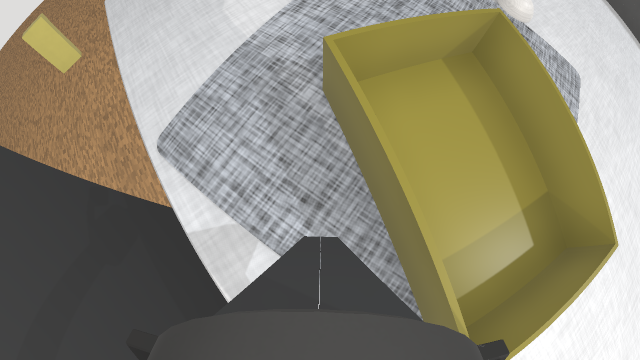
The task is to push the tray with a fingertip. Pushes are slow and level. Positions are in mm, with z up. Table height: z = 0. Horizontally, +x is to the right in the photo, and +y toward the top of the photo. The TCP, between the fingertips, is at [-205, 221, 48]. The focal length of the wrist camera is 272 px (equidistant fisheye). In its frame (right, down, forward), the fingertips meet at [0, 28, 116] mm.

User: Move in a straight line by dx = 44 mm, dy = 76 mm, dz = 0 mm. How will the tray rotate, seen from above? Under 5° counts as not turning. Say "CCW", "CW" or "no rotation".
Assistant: CW

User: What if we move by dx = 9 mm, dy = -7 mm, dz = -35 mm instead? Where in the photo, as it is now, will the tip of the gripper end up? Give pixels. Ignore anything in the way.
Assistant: [336, 256]

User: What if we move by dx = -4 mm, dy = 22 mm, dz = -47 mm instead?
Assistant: [313, 208]

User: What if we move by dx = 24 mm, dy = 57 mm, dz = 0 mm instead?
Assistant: [370, 123]

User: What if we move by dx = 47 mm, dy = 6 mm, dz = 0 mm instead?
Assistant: [423, 228]

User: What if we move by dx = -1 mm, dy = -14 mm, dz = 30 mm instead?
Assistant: [317, 285]

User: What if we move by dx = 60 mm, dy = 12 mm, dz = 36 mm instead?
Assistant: [488, 202]
